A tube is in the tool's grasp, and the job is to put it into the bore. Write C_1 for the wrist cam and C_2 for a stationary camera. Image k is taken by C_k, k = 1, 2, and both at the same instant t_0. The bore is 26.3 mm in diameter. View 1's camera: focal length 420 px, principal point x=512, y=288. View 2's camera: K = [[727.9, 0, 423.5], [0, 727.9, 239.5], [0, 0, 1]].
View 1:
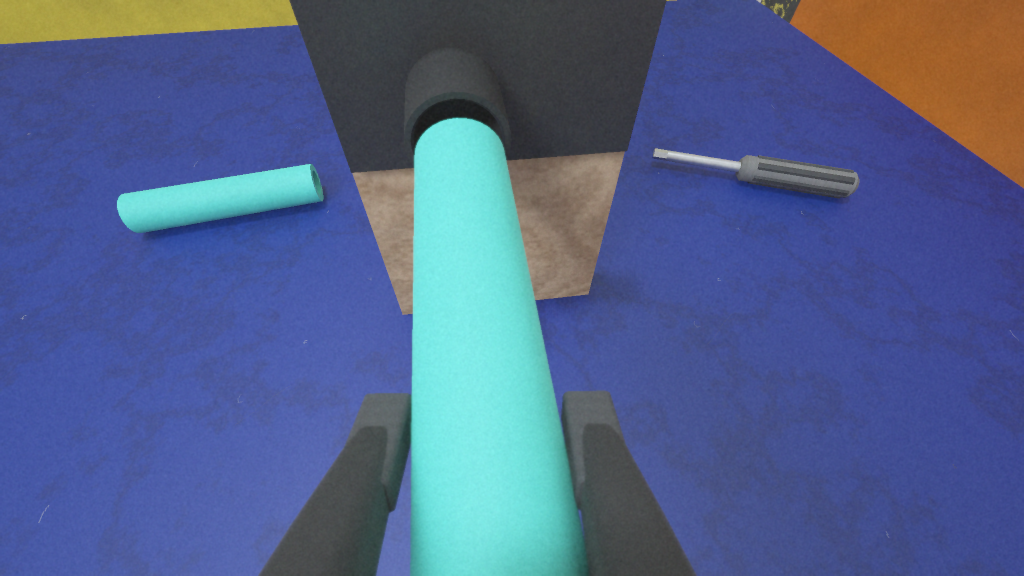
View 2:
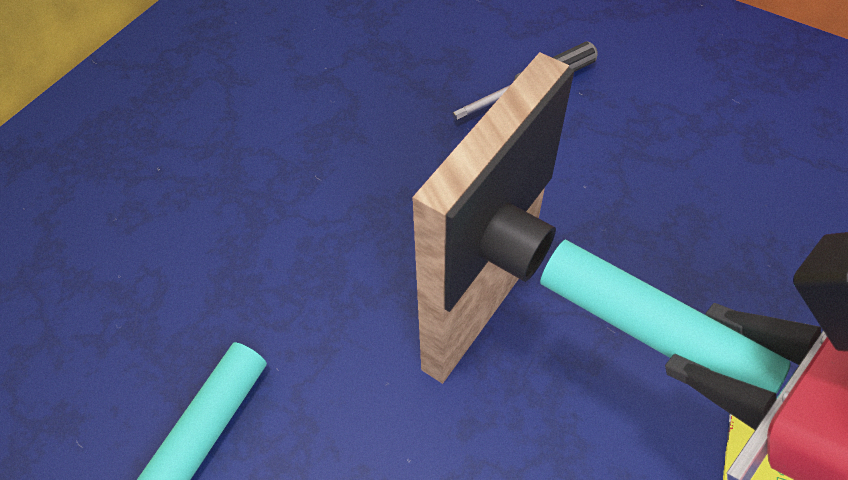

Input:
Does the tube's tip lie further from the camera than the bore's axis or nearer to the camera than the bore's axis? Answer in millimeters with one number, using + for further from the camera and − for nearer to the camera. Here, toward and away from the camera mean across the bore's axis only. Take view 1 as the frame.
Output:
0.0

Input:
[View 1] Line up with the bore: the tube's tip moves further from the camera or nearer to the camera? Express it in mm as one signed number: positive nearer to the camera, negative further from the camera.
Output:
0.0
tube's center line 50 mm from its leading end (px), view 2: x=644, y=312
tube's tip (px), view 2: x=553, y=262
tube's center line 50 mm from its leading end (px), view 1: x=474, y=299

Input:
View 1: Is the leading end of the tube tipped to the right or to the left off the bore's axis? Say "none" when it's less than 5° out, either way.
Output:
none

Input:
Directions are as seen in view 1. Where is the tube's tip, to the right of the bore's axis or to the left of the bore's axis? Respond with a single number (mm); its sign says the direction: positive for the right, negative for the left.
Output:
0.0
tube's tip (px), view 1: x=460, y=159
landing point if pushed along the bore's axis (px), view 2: x=539, y=254
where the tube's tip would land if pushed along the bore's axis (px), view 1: x=458, y=143
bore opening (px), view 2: x=539, y=254
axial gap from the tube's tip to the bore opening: 7.8 mm
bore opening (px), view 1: x=458, y=143
